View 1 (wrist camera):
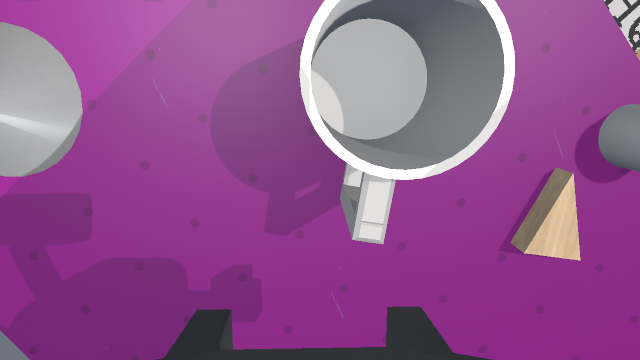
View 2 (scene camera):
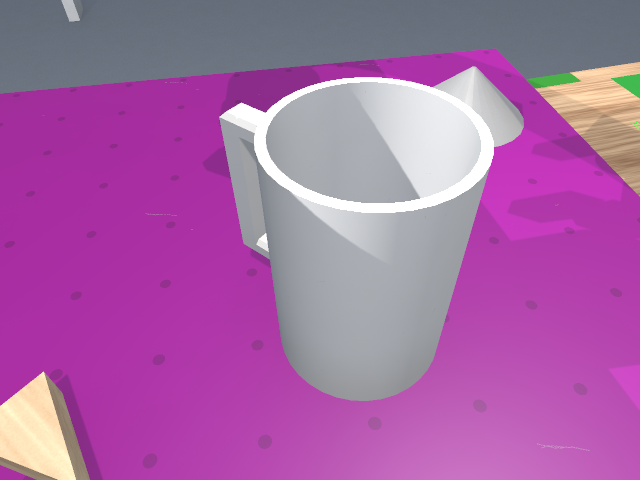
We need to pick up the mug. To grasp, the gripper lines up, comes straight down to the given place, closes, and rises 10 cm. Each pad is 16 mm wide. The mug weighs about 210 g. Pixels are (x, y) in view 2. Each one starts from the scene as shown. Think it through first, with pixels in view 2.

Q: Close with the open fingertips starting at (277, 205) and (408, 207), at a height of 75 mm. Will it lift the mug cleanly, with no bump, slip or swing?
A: Way in: a finger hits the mug at (266, 142).
Answer: No.

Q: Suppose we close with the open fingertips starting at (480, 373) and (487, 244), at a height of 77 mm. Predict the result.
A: Way in: a finger hits the mug at (479, 175).
Answer: A finger hits the mug on the way in.
